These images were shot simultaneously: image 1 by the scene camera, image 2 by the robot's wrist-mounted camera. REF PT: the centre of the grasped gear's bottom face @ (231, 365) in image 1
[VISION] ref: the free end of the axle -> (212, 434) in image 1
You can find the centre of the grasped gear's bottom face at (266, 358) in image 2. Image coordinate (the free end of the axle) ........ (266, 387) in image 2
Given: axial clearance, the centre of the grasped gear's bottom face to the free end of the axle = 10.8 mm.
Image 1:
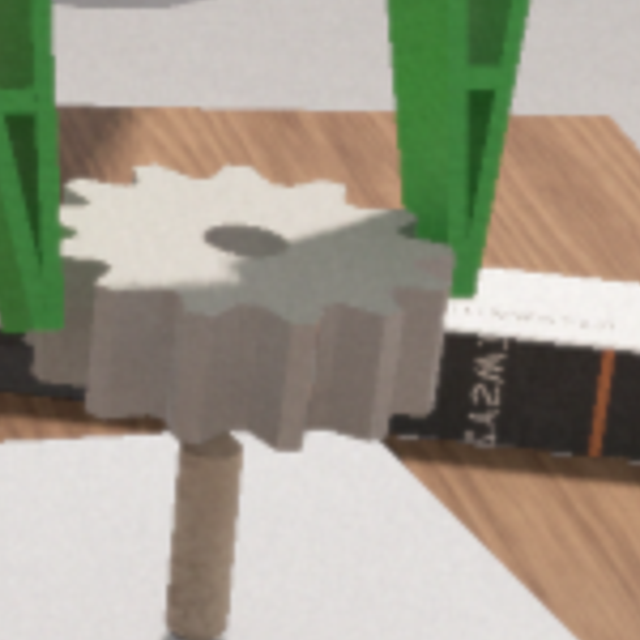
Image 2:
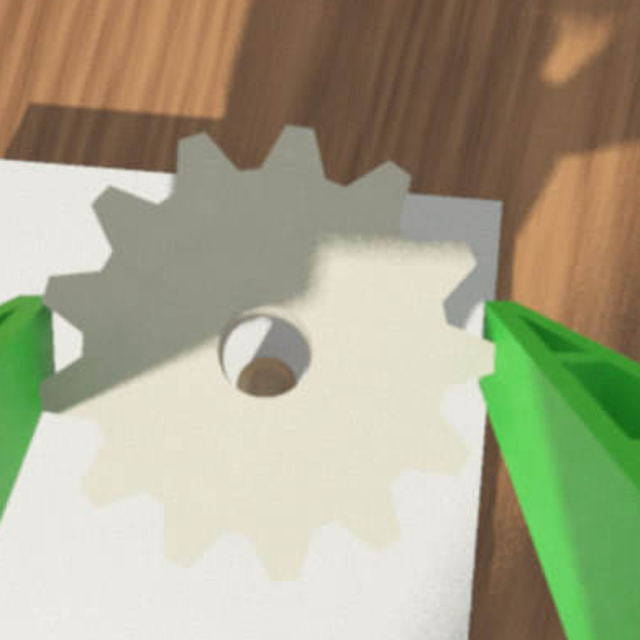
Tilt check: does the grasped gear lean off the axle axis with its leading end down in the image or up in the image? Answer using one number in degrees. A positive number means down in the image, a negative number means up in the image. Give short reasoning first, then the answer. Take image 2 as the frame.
Leading end at (266, 358)
10 mm back along its center line: (265, 354)
If it were straight, that would be at (266, 357)
The difference has a component of 3.7 px up in the image
At about 8.0 px/mm, that's 3.7 / 8.0 = 0.5 mm
Its tail end leans asin(0.5 / 10) = 3° that way, so its leading end points down in the image
So: 3
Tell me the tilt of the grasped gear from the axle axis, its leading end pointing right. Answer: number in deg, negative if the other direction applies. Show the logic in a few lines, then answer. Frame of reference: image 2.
Leading end at (266, 358)
10 mm back along its center line: (265, 354)
If it were straight, that would be at (266, 357)
The difference has a component of 0.6 px left
At about 8.0 px/mm, that's 0.6 / 8.0 = 0.1 mm
Its tail end leans asin(0.1 / 10) = 1° that way, so its leading end points right
So: 1
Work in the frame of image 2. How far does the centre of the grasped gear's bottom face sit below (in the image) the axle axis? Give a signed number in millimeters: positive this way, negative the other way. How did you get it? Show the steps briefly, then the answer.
Leading end at (266, 358), axle at (266, 387)
Gap along the axis ≈ 10.8 mm
Pushed straight on, it lands at (266, 359)
Its miss has a component of 28.0 px up in the image
Scale that way ≈ 7.04 px/mm
Offset = 28.0 / 7.04 = 4.0 mm
So: -4.0
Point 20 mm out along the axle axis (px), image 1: (224, 285)
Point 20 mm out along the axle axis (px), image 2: (266, 389)
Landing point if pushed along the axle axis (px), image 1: (224, 445)
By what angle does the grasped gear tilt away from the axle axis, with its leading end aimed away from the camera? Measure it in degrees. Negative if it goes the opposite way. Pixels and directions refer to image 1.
2
